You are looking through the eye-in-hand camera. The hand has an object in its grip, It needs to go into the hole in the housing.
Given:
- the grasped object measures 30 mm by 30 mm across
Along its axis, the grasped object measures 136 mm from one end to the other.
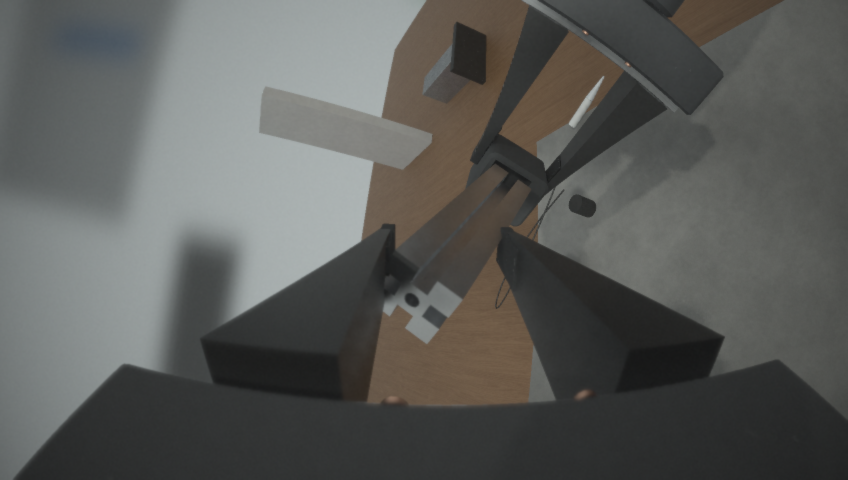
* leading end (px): (502, 193)
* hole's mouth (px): (502, 186)
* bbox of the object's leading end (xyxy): [473, 163, 531, 221]
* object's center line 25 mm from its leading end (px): (492, 204)
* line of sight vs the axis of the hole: 26°
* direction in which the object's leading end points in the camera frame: [0.43, -0.40, 0.81]
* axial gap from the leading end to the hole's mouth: 9.7 mm
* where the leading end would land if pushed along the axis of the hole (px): (502, 186)
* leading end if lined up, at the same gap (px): (502, 193)

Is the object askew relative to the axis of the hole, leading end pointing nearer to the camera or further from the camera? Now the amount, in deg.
9° further

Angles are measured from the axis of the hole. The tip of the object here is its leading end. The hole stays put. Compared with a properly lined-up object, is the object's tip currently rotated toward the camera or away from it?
The tip is rotated 9° away from the camera.

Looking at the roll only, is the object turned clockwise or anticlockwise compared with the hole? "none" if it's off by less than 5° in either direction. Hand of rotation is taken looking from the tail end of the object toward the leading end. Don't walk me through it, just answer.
none

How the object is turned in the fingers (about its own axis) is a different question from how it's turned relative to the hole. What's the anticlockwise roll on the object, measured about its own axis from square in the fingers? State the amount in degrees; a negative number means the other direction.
-26

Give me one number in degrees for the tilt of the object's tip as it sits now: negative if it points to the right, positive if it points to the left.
-13°

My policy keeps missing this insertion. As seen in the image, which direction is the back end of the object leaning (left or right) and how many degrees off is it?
Left, 13 degrees
